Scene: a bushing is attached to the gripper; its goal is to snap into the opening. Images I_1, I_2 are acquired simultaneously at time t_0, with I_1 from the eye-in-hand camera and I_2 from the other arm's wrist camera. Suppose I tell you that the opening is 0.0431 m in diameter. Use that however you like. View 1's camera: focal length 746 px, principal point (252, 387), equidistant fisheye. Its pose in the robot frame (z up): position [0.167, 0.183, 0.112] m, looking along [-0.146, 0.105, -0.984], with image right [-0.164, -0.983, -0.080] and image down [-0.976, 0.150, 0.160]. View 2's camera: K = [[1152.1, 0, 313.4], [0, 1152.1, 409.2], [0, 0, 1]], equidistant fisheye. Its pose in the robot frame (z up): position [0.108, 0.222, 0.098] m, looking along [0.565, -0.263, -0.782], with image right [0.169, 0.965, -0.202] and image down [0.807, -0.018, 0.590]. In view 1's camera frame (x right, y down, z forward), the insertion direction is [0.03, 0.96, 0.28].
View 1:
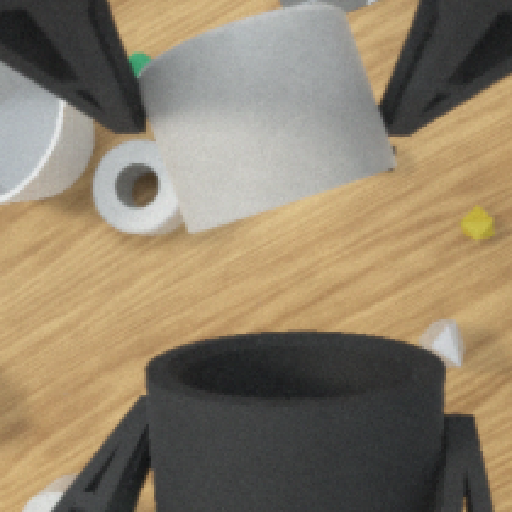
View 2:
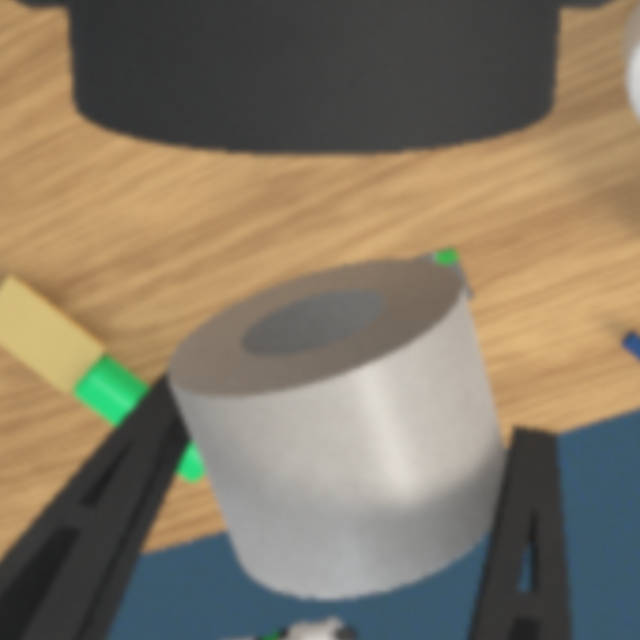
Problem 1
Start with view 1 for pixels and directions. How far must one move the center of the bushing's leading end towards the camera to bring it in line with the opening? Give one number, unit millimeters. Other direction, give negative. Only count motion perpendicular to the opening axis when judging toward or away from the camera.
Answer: -0.5
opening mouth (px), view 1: (295, 361)
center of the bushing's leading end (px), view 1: (292, 197)
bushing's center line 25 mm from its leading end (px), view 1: (246, 64)
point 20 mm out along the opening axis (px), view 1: (293, 252)
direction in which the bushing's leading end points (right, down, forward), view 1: [0.32, 0.91, 0.25]
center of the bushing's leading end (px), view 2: (312, 321)
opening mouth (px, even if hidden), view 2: (313, 86)
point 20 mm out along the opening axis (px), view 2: (313, 246)
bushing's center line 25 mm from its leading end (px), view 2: (366, 489)
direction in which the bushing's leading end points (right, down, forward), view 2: [-0.29, -0.86, -0.41]
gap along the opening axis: 29.8 mm
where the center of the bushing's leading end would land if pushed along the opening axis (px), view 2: (312, 87)
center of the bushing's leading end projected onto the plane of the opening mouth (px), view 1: (295, 362)
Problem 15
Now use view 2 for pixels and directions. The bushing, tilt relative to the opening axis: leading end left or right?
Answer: left
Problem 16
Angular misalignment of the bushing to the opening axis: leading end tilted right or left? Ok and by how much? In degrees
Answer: left, 17°
